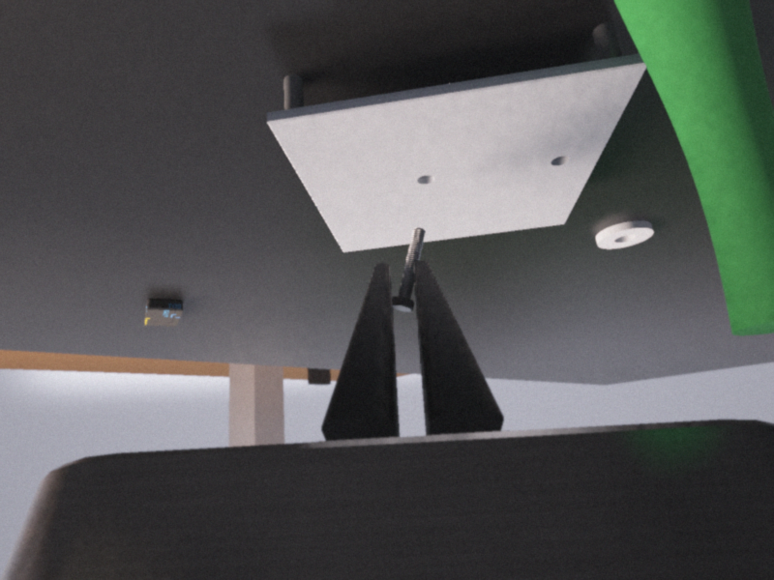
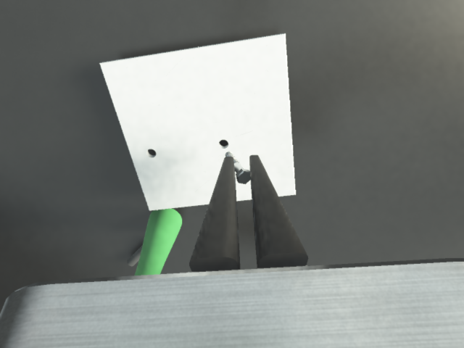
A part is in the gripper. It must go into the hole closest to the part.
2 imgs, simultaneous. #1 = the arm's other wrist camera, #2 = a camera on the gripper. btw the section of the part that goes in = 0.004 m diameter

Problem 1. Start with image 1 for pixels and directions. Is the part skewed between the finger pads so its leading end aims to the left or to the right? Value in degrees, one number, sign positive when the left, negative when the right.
-16
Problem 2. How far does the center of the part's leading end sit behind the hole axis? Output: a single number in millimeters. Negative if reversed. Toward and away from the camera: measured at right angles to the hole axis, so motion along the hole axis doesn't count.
1.1
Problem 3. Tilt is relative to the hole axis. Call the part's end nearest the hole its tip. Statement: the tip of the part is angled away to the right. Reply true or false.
true
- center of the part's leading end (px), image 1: (419, 229)
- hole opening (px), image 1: (425, 179)
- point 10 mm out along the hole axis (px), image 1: (429, 208)
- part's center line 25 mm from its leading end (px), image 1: (402, 306)
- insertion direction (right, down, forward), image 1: [-0.08, -0.95, 0.30]
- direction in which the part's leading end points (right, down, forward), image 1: [0.23, -0.93, 0.28]
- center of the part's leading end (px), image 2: (228, 154)
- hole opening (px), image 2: (223, 144)
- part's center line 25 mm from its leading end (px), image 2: (244, 177)
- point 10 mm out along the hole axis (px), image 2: (222, 151)
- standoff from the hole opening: 16.4 mm
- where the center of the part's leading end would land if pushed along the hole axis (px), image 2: (229, 141)
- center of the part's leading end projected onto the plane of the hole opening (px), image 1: (414, 183)
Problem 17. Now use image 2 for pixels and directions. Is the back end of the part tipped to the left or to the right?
right
